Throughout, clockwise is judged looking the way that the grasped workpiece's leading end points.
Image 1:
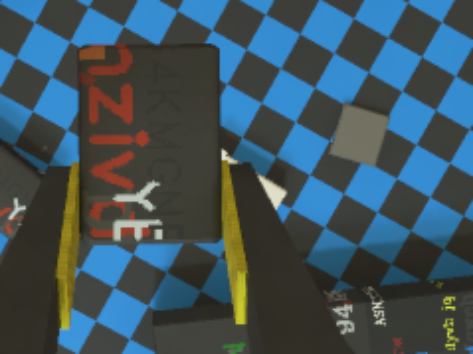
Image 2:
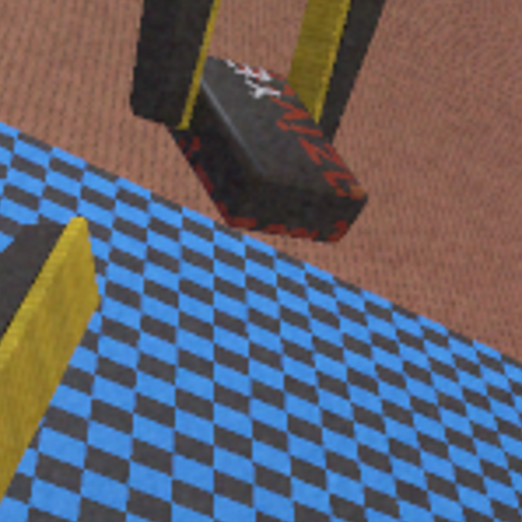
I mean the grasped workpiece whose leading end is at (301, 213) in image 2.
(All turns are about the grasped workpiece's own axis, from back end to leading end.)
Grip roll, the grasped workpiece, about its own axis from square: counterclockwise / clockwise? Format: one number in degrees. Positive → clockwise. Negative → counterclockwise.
1
